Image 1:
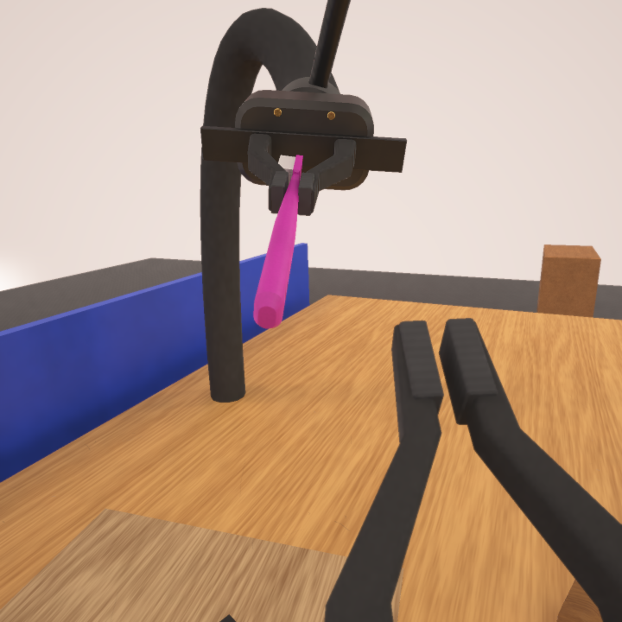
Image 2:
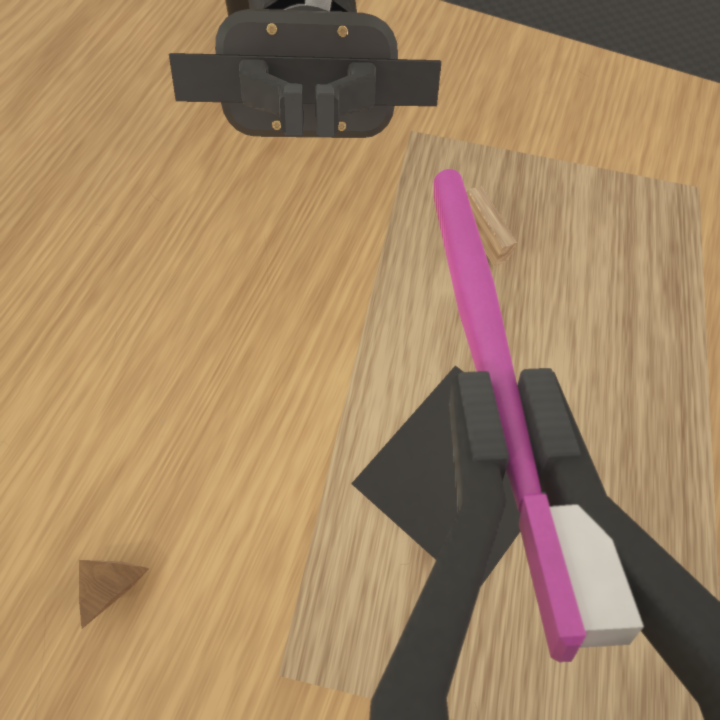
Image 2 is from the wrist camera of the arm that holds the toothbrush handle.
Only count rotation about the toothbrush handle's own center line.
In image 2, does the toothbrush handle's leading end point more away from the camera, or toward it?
away
